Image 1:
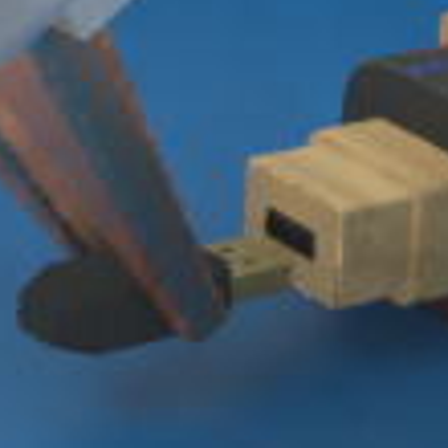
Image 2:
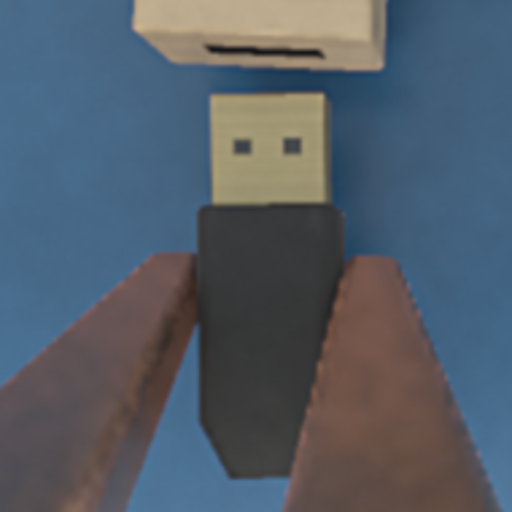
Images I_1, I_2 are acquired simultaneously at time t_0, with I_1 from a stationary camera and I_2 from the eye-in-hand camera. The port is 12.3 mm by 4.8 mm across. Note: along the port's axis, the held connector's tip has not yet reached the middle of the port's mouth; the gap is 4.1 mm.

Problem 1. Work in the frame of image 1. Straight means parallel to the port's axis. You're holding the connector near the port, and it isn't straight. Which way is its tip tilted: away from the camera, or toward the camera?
away
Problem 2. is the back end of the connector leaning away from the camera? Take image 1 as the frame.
no
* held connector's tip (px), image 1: (266, 262)
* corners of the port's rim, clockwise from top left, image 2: (200, 44), (320, 48), (326, 58), (210, 54)
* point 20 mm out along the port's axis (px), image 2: (257, 242)
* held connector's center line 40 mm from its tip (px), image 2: (275, 470)
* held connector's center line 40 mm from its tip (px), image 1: (40, 317)
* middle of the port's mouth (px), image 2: (265, 51)
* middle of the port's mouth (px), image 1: (290, 233)
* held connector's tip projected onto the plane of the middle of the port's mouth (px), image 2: (272, 59)
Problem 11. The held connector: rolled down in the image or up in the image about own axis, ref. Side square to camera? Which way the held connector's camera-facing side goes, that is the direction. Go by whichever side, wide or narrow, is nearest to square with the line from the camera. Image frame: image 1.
down
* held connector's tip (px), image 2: (271, 97)
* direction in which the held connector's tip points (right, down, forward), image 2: [-0.02, -1.00, 0.04]
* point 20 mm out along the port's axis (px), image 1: (177, 259)
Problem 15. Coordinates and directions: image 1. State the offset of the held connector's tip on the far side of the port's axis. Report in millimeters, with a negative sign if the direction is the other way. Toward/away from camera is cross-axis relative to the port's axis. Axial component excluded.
1.6
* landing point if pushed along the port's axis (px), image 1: (289, 257)
